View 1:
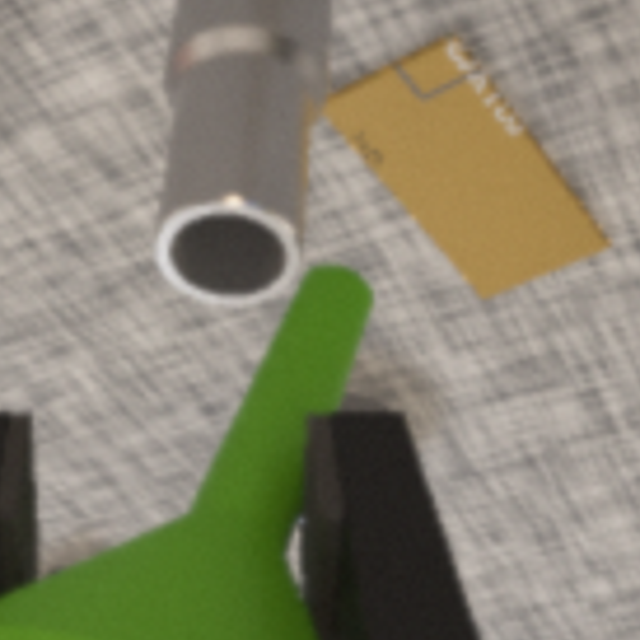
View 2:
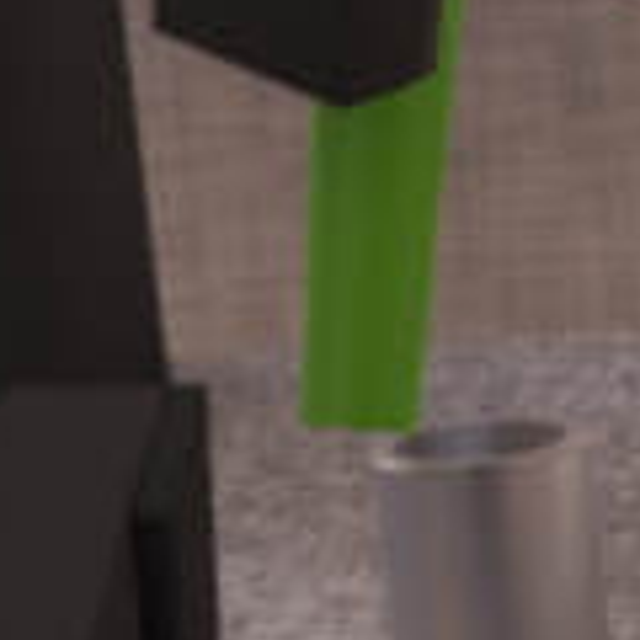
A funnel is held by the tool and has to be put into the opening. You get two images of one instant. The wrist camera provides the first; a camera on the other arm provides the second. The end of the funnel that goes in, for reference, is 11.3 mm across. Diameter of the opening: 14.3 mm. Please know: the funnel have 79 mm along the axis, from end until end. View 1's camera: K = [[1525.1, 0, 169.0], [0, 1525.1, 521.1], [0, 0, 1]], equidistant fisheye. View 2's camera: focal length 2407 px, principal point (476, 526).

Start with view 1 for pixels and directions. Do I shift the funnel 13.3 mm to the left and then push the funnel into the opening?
Not yet. Swing the funnel's tail end 14° to the right, pivoting on its tip. Then make that move, and push it straight in.
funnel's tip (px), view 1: (337, 292)
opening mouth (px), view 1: (227, 255)
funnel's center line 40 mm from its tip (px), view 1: (229, 552)
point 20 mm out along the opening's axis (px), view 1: (214, 381)
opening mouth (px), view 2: (479, 439)
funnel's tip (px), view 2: (356, 428)
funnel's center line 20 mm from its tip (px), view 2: (376, 163)
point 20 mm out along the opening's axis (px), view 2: (454, 191)
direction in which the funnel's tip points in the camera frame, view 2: [-0.08, 0.99, 0.08]
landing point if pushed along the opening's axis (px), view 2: (362, 479)
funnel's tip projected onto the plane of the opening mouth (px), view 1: (338, 268)
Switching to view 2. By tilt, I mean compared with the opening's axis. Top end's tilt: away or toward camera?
away
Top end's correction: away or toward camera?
toward
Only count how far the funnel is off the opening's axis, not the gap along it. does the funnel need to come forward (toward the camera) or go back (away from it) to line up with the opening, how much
back, 9.4 mm
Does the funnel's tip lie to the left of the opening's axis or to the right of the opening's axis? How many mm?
left, 9.5 mm
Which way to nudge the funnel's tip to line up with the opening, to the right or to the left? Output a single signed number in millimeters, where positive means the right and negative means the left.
9.5
